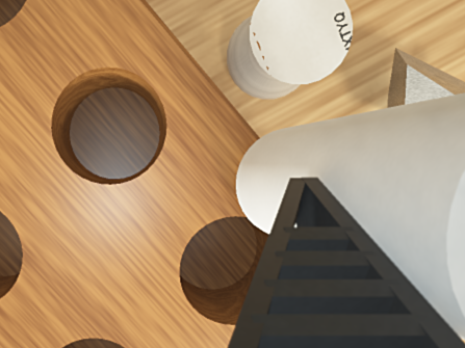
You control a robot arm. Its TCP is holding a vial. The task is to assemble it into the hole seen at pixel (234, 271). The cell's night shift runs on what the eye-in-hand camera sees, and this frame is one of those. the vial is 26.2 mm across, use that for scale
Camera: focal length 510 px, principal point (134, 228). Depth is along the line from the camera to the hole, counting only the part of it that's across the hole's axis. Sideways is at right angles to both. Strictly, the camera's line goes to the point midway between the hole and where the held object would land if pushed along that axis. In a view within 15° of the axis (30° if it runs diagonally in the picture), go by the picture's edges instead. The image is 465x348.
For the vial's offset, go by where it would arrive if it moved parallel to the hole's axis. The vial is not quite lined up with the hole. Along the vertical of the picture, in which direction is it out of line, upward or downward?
Upward
